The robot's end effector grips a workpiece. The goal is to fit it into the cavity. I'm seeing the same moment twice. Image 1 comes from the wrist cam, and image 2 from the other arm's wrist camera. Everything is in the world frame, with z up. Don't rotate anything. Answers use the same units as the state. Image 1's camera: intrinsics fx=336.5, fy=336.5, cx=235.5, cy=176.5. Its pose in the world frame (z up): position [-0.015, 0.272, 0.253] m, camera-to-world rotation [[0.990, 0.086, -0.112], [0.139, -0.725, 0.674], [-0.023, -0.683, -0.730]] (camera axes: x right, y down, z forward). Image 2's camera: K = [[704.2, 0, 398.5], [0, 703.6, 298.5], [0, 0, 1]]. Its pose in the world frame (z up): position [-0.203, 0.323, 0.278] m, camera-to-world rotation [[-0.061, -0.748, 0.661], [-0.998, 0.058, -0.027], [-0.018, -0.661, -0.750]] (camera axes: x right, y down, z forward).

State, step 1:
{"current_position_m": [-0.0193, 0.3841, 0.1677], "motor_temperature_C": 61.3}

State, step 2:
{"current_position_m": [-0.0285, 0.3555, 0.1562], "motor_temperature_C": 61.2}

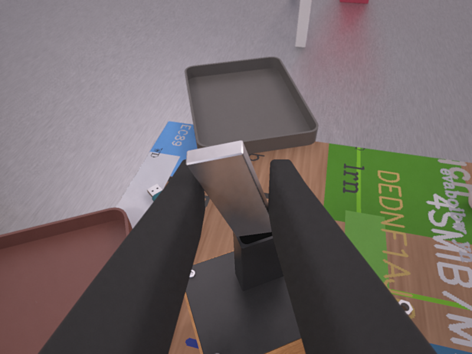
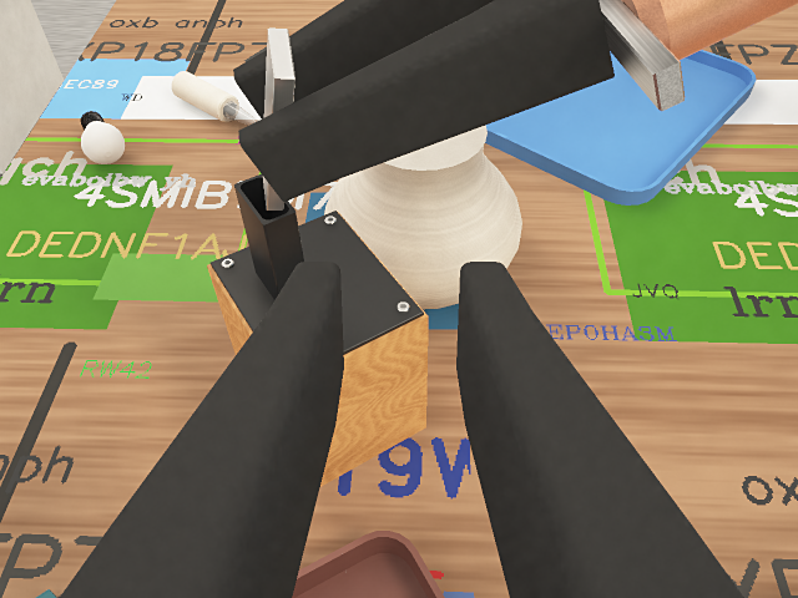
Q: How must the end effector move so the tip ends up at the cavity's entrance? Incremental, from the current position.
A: [0.0025, 0.0037, -0.0058]
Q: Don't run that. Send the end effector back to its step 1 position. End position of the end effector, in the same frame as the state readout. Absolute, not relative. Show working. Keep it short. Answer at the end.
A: Now at [-0.0285, 0.3555, 0.1562]
Move by [0.0092, 0.0286, 0.0115]
x: -0.0285 + 0.0092 = -0.0193
y: 0.3555 + 0.0286 = 0.3841
z: 0.1562 + 0.0115 = 0.1677
Final answer: [-0.0193, 0.3841, 0.1677]
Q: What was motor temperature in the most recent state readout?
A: 61.2 C
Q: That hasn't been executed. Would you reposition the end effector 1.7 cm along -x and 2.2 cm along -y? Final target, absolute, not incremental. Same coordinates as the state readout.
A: [-0.0455, 0.3335, 0.1562]
